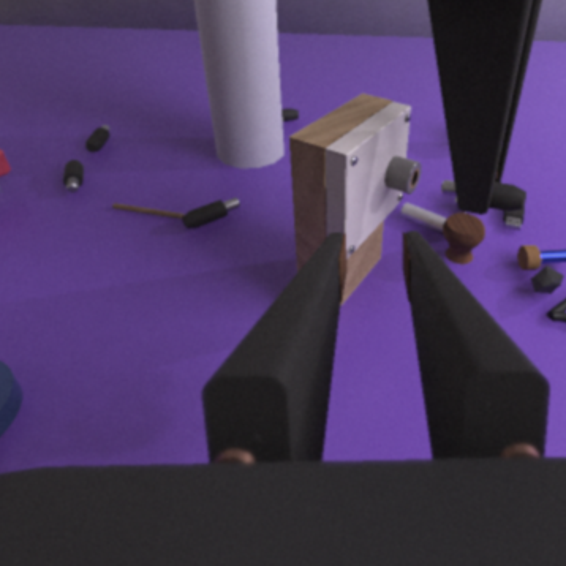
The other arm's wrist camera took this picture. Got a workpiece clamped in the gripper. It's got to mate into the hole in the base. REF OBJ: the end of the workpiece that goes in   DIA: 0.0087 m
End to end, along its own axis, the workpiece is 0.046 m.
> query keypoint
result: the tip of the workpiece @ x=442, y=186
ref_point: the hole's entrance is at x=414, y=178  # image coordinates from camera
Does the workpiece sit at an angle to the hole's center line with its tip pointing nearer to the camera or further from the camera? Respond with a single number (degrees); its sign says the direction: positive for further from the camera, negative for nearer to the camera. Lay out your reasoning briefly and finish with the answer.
If it were straight, the workpiece would be seen about 76° from end-on
It's seen about 72° from end-on
Its rear end leans 76 - 72 = 4° nearer to the camera, so its tip points further from the camera
Answer: 4
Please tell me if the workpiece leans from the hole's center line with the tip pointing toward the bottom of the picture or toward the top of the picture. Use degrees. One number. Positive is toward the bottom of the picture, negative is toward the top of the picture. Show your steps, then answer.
Tip at x=442, y=186
30 mm back along its center line: x=494, y=195
If it were straight, that would be at x=493, y=202
The difference has a component of 7.0 px toward the top of the picture
At about 1.82 px/mm, that's 7.0 / 1.82 = 3.8 mm
Its rear end leans asin(3.8 / 30) = 7° that way, so its tip points toward the bottom of the picture
Answer: 7
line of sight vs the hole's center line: 72 degrees
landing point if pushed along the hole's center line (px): x=414, y=178
